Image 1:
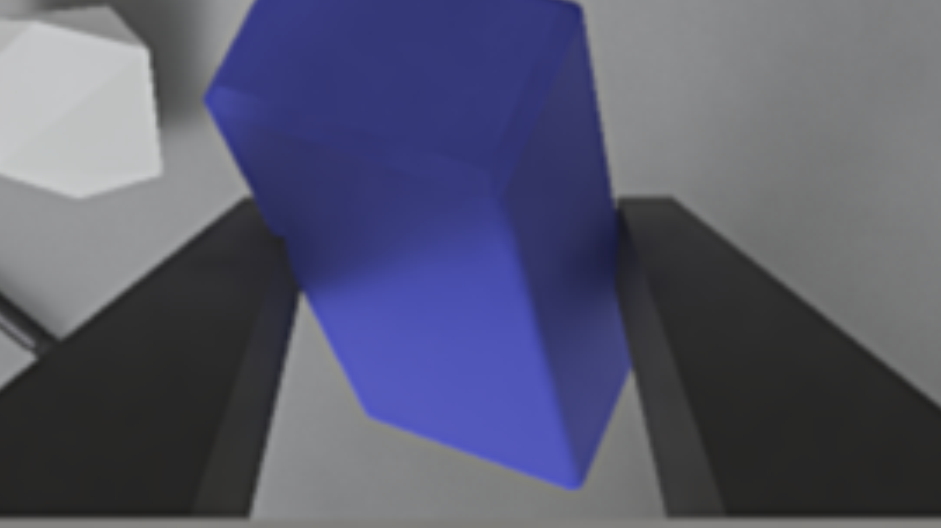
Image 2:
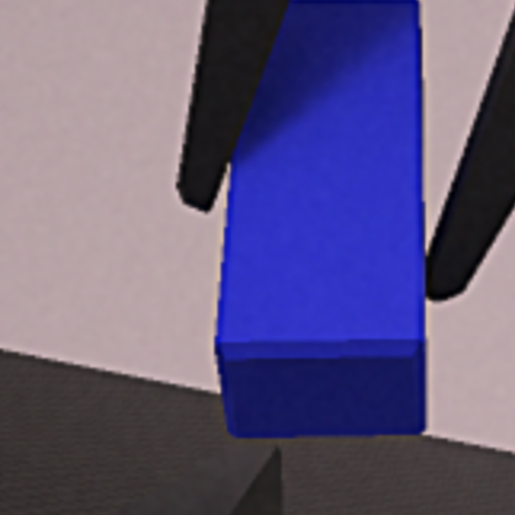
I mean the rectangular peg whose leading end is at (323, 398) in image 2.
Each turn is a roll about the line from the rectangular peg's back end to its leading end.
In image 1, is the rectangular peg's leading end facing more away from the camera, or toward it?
Away
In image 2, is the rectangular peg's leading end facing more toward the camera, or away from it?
Toward
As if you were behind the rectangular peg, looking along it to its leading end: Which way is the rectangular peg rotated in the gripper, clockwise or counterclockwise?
Clockwise
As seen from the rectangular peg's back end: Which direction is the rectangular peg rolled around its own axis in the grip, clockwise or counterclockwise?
Clockwise
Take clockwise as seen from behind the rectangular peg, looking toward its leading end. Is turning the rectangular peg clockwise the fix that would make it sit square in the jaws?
No
